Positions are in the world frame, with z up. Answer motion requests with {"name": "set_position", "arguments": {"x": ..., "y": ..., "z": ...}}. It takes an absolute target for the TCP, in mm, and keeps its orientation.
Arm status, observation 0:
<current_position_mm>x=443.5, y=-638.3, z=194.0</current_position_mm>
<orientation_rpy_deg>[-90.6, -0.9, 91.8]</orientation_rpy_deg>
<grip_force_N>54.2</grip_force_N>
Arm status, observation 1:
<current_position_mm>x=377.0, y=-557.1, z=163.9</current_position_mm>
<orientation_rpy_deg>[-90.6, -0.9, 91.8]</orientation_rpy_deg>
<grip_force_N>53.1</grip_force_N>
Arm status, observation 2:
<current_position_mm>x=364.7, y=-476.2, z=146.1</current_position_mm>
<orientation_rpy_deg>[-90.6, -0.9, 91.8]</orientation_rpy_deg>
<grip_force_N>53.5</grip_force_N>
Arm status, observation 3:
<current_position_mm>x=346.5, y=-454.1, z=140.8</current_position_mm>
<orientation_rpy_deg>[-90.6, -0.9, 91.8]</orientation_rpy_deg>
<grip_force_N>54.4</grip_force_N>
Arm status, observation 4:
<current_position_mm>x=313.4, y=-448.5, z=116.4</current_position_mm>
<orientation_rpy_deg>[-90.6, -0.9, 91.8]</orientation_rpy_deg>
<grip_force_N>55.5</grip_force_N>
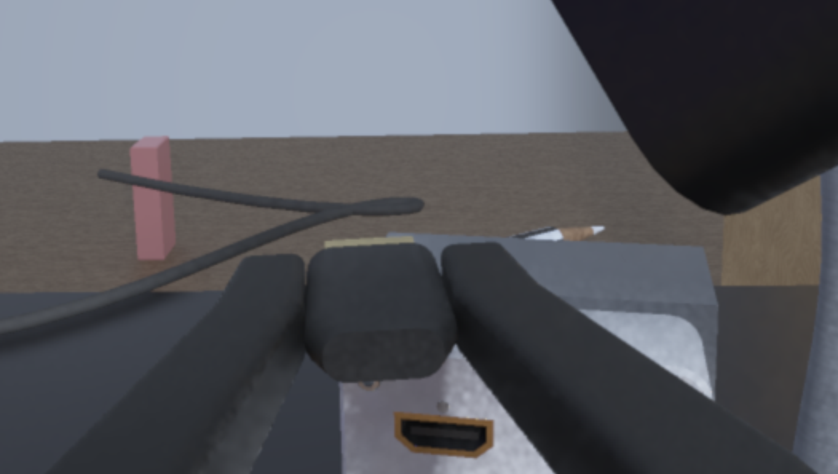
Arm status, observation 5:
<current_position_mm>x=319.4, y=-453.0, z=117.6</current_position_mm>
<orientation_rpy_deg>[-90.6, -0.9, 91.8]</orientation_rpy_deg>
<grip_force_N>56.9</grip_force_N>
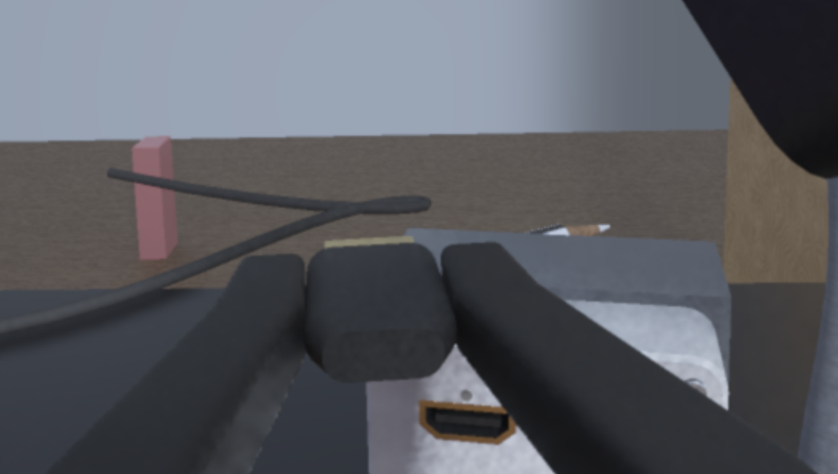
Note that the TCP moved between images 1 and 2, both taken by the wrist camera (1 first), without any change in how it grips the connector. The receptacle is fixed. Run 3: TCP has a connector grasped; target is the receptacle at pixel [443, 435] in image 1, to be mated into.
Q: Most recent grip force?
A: 56.9 N

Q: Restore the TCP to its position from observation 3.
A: {"name": "set_position", "arguments": {"x": 346.5, "y": -454.1, "z": 140.8}}
